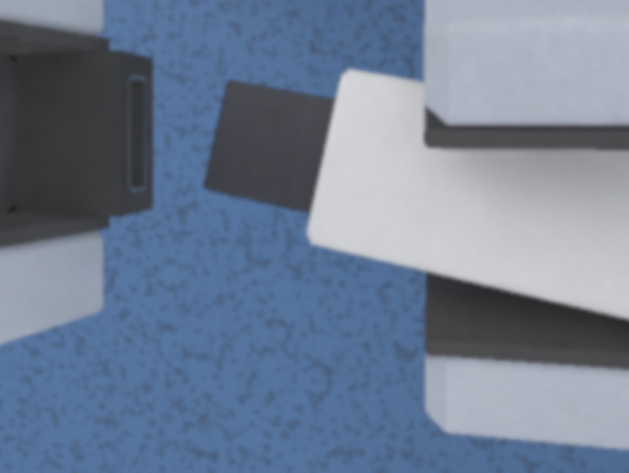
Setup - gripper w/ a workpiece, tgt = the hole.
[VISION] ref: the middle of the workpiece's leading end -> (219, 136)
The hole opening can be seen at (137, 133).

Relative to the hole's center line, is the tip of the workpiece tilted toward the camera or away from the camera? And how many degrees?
away, 1°
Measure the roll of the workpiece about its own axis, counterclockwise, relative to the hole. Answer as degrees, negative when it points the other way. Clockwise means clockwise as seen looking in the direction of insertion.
-8
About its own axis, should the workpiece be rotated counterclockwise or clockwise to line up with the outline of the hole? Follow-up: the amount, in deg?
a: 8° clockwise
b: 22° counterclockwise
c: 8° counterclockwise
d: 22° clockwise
c
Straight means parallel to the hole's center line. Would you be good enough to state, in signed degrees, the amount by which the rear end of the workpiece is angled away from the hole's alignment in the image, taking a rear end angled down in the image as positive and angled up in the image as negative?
+11°
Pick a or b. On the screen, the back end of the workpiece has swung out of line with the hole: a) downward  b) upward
a
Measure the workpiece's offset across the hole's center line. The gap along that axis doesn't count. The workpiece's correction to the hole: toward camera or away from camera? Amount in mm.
Away from camera, 5 mm.
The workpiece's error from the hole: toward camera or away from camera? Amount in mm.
Toward camera, 5 mm.
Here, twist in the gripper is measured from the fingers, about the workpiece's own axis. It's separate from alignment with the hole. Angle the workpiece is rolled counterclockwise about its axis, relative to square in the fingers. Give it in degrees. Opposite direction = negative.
-32
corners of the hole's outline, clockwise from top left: (130, 77), (145, 80), (145, 186), (130, 189)
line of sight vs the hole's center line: 71°
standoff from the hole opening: 11 mm
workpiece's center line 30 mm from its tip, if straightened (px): (518, 136)
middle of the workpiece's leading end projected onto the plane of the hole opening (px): (123, 136)
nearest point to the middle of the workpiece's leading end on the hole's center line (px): (229, 133)
